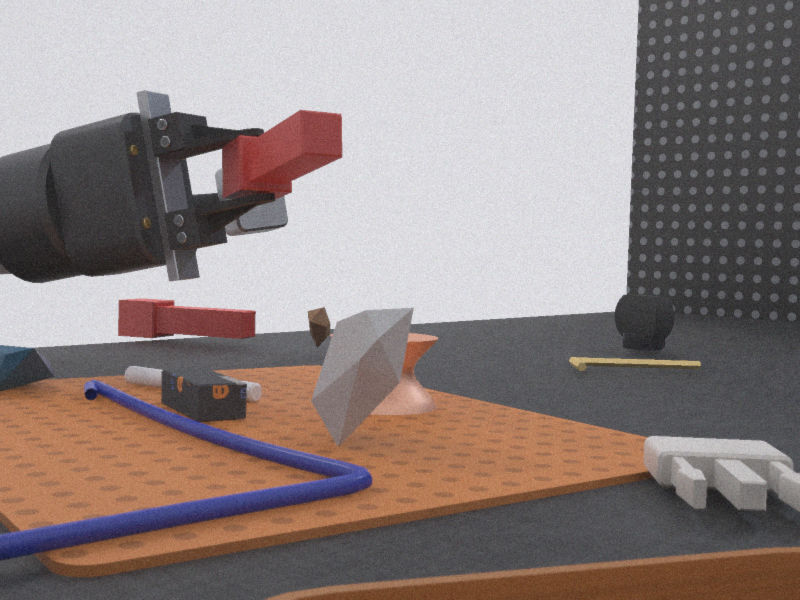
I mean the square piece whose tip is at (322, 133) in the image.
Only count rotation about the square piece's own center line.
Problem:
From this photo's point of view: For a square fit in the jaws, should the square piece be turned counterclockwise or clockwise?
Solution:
counterclockwise
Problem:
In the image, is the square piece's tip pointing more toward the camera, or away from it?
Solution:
toward
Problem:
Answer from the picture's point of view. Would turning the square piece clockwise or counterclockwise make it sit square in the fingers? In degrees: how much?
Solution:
9 degrees counterclockwise
